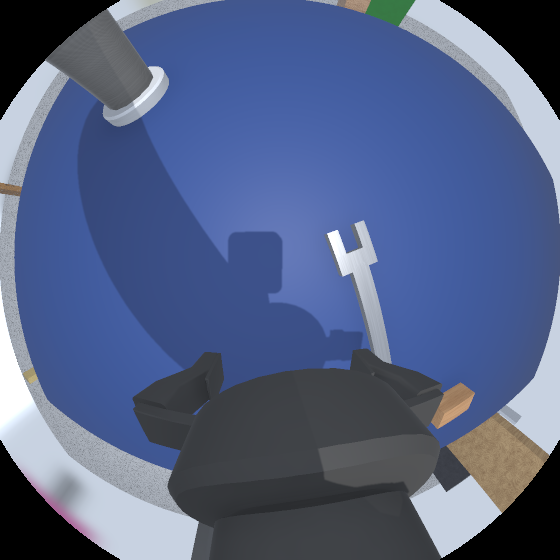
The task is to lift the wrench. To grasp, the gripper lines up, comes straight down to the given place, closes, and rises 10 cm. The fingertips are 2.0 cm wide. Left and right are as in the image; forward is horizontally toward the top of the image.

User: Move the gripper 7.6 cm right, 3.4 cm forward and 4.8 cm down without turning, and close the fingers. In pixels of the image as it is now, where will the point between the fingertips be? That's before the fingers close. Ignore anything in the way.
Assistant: (370, 296)

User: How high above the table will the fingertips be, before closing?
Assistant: 0.5 cm

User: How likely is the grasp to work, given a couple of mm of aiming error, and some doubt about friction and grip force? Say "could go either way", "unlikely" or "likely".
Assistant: likely
